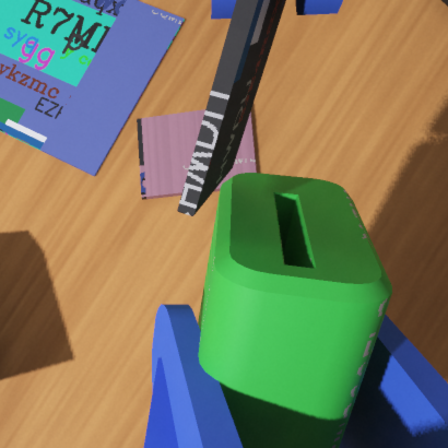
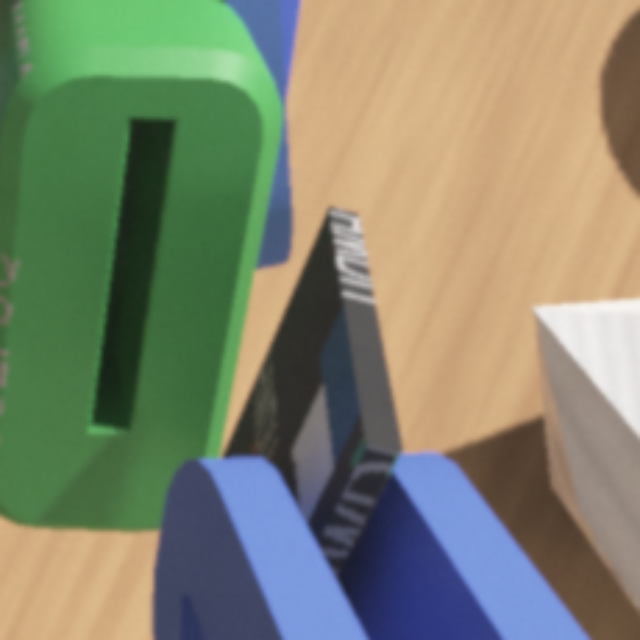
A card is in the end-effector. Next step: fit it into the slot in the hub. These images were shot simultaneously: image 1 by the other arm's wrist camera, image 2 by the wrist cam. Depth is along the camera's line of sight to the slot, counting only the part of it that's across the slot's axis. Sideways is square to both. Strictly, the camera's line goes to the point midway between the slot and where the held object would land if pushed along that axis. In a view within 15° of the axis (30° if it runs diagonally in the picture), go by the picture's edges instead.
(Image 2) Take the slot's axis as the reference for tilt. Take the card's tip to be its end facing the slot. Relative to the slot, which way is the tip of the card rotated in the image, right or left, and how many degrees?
Right, 7 degrees
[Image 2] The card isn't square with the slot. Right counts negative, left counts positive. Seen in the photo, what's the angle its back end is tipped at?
7°
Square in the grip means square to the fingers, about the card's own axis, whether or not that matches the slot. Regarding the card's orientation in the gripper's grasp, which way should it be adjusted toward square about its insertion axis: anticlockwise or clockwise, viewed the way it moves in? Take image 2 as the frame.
Anticlockwise
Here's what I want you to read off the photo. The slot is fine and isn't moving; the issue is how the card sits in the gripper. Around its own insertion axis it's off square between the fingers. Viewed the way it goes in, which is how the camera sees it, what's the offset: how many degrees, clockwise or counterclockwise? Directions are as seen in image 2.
12 degrees clockwise
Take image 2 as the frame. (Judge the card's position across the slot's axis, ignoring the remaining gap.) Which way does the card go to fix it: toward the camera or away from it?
Toward the camera, 8.3 mm.
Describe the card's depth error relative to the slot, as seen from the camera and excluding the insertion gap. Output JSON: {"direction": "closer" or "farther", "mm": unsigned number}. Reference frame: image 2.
{"direction": "farther", "mm": 8.3}
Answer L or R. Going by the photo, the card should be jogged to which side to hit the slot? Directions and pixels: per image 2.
L
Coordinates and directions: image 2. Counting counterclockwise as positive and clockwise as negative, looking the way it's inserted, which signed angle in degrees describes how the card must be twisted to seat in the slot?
11°
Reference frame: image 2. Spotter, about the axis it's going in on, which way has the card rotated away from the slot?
Clockwise
